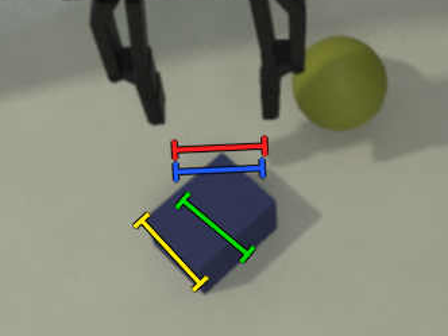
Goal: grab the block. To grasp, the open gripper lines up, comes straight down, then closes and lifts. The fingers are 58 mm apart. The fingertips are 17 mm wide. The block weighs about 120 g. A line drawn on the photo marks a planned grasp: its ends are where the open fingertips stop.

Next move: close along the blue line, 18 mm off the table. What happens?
It slips out as the fingers close.
